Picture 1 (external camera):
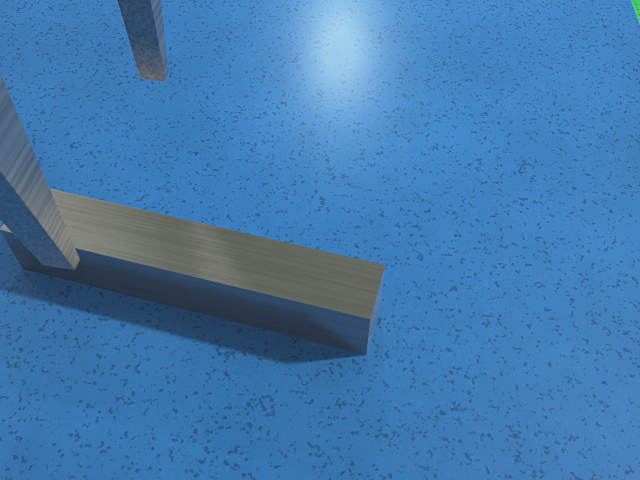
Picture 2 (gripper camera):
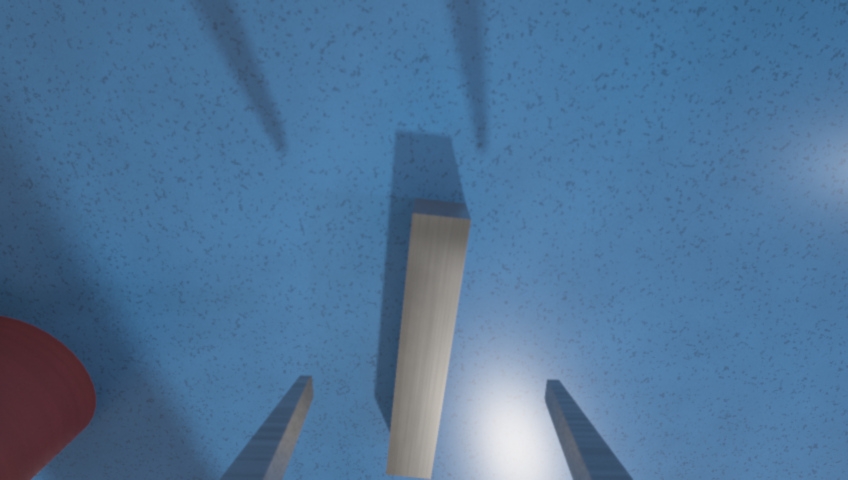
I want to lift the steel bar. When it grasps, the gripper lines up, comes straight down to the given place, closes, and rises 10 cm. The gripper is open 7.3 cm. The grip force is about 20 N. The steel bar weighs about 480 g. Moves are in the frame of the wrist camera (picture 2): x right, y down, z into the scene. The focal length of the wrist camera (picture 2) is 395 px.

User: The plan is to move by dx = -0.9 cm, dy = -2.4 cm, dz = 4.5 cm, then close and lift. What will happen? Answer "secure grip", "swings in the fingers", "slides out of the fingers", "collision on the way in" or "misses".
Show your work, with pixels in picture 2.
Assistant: Open fingertips: (321, 291) and (491, 293)
Their height above the table: 0.8 cm
Way in: clear.
The fingers overlap it by 1.5 cm from their tips.
Width at the pads: 2.0 cm
Once gripped, the pads press on it head-on.
Weight: about 480 g
Center of mass: (423, 347), 2.5 cm horizontally from the middle of where it's gripped
The pads can hold that.
Answer: secure grip

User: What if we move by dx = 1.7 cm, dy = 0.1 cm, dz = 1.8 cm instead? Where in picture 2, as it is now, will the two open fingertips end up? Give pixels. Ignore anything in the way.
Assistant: (374, 369) and (577, 372)

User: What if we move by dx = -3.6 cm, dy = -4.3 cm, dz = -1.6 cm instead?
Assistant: (167, 251) and (432, 253)

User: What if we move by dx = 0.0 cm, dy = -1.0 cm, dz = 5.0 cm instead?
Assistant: (344, 321) and (510, 323)

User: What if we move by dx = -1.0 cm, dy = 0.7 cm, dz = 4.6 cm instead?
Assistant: (319, 361) and (489, 364)

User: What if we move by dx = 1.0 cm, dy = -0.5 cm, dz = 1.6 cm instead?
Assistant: (353, 355) and (559, 358)
